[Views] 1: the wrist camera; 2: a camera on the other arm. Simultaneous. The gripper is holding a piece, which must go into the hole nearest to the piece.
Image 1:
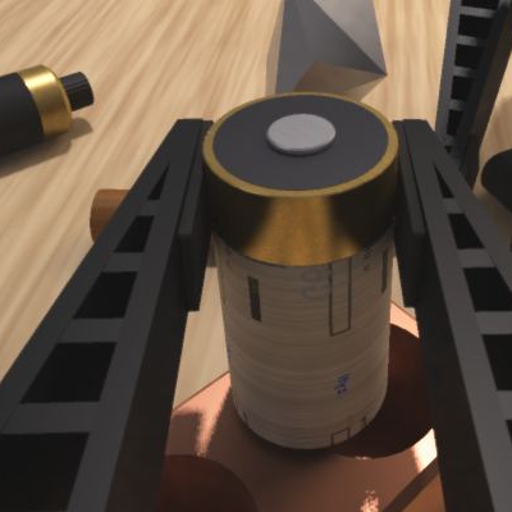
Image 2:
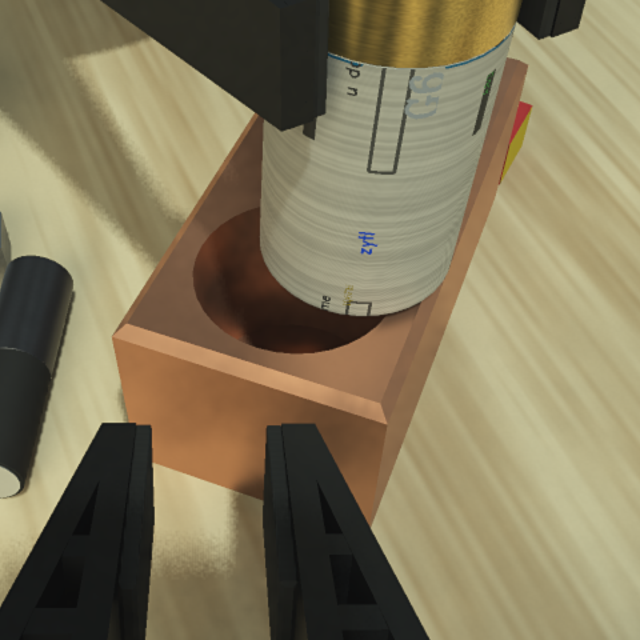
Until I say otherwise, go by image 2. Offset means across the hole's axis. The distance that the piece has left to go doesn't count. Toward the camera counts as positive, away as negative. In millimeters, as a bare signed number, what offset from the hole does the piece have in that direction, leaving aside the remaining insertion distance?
-6.4

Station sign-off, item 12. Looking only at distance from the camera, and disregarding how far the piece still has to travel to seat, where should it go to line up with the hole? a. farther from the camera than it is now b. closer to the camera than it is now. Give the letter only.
b

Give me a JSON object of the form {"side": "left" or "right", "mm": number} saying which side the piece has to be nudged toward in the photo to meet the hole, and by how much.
{"side": "left", "mm": 9.8}

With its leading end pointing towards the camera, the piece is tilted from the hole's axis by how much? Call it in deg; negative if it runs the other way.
-1
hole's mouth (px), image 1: [364, 381]
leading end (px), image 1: [309, 378]
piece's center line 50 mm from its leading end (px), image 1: [303, 189]
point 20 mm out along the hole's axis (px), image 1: [367, 317]
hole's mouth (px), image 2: [295, 273]
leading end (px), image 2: [355, 243]
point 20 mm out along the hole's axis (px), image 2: [298, 182]
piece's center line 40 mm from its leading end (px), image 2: [386, 38]
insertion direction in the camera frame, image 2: [-0.01, 0.59, 0.81]
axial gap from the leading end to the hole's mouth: 1.7 mm
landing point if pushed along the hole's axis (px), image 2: [355, 250]
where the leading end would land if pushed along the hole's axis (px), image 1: [309, 383]

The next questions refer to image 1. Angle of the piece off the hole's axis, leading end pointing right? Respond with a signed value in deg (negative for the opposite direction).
1
